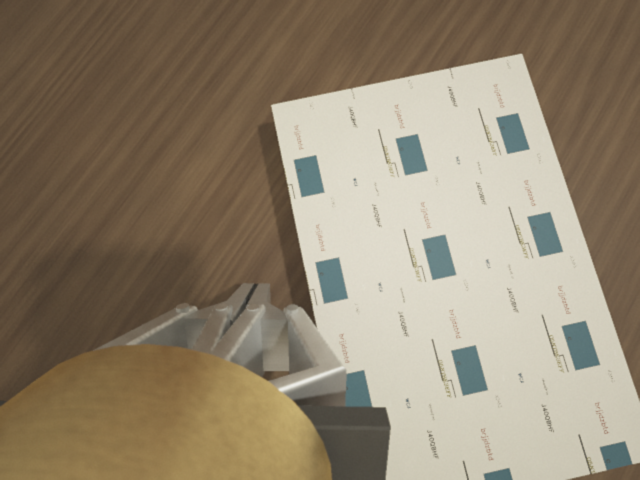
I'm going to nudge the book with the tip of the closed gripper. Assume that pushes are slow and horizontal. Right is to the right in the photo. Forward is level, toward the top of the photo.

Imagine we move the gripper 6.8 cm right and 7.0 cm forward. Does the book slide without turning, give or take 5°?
No.
